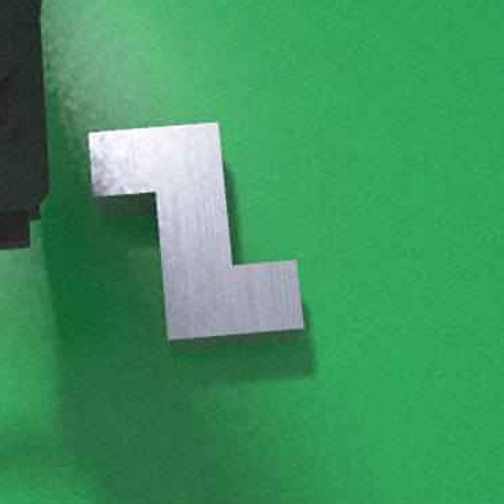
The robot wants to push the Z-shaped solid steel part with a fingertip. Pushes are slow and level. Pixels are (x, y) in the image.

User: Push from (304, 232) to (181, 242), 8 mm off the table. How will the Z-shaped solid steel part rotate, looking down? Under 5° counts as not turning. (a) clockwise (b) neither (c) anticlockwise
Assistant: b
